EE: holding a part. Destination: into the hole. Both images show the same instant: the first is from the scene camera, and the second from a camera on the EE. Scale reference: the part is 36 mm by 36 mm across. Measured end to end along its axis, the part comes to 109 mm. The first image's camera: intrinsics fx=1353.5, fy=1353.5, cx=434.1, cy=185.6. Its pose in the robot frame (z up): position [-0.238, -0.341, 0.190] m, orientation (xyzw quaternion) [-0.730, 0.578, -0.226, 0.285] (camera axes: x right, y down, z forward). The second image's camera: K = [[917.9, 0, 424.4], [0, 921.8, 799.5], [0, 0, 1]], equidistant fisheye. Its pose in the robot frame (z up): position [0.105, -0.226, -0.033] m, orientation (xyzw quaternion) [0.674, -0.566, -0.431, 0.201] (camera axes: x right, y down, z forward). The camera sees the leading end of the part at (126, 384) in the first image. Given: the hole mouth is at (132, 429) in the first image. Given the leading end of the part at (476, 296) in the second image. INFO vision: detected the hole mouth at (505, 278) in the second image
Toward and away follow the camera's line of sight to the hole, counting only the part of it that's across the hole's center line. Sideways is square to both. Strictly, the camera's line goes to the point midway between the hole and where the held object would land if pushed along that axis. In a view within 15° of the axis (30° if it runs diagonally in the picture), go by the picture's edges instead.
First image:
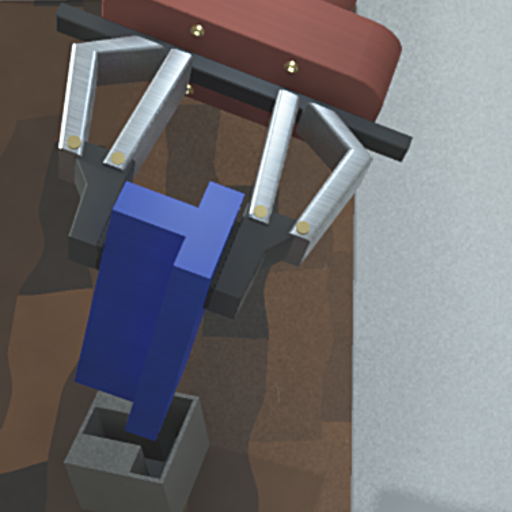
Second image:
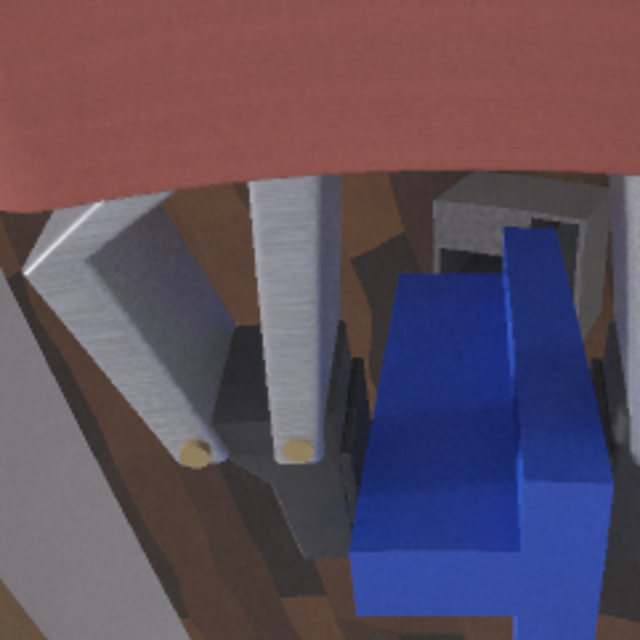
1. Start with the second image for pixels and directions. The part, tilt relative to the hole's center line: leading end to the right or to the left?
Left
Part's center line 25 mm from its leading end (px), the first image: (135, 350)
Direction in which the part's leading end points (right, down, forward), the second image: [0.04, -0.80, 0.60]
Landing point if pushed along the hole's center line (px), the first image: (136, 420)
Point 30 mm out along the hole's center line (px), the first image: (119, 384)
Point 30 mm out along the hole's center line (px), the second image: (469, 319)
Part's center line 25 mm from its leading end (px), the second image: (477, 338)
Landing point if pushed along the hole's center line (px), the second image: (506, 264)
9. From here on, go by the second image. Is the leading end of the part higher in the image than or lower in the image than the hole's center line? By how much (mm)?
Higher, 4 mm
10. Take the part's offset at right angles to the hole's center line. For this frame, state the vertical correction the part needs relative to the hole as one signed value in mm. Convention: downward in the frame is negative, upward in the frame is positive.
-4 mm
